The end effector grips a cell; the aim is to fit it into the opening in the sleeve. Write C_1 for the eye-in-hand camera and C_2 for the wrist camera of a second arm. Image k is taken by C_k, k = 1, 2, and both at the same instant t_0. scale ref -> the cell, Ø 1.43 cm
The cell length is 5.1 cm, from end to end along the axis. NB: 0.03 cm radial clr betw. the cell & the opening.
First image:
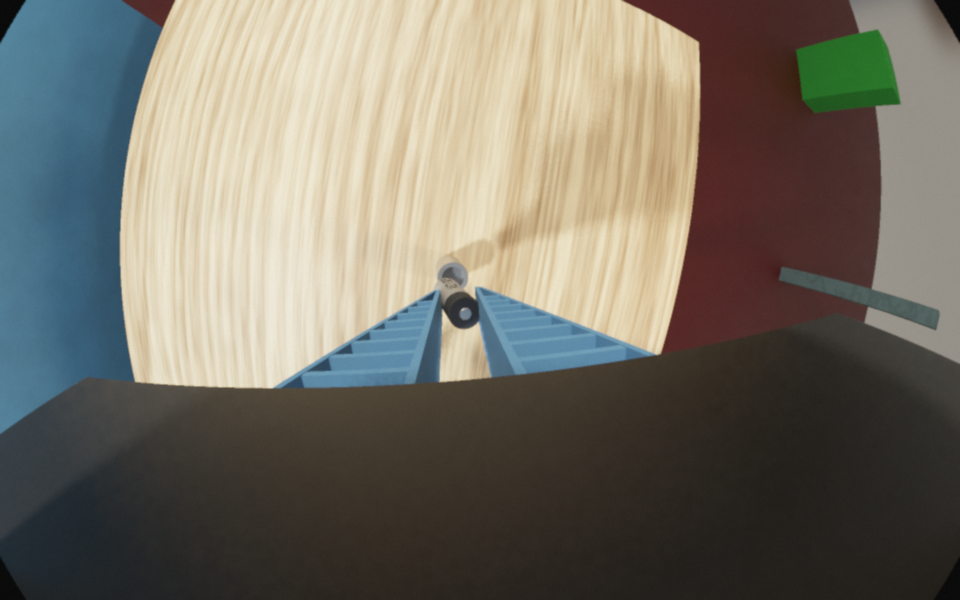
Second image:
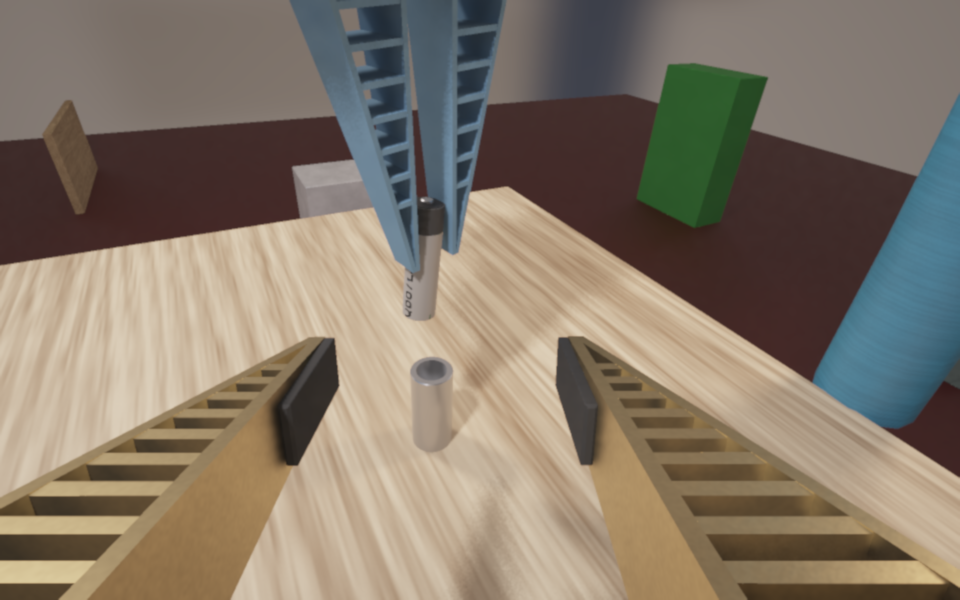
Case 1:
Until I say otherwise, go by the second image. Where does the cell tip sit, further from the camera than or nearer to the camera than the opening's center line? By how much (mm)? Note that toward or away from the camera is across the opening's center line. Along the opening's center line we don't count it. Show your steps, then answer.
Leading end at [418, 312], opening at [431, 370]
Gap along the axis ≈ 36.6 mm
Pushed straight in, it lands at [420, 376]
Its miss has a component of 5.9 px nearer to the camera
Scale that way ≈ 1.41 px/mm
Offset = 5.9 / 1.41 = 4.2 mm
Answer: 4.2 mm nearer
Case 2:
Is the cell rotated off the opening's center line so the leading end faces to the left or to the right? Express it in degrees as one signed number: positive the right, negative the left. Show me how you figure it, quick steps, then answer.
Leading end at [418, 312]
50 mm back along its center line: [427, 202]
If it were straight, that would be at [416, 204]
The difference has a component of 10.8 px to the right
At about 2.63 px/mm, that's 10.8 / 2.63 = 4.1 mm
Its tail end leans asin(4.1 / 50) = 5° that way, so its leading end points to the left
Answer: -5
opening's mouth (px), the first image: [453, 277]
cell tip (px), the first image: [446, 290]
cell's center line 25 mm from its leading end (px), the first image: [454, 300]
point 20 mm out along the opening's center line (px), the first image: [455, 283]
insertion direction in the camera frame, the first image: [-0.16, -0.23, 0.96]
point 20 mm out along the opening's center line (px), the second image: [431, 337]
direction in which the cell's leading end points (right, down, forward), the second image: [-0.11, 0.87, 0.48]
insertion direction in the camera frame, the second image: [-0.04, 0.84, 0.54]
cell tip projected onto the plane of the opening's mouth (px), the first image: [442, 279]
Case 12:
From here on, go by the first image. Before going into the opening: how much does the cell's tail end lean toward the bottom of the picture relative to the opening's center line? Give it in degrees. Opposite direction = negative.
0
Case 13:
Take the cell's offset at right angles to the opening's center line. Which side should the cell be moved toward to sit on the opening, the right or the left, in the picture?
right
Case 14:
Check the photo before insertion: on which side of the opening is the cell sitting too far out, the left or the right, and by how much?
The left, 6.8 mm
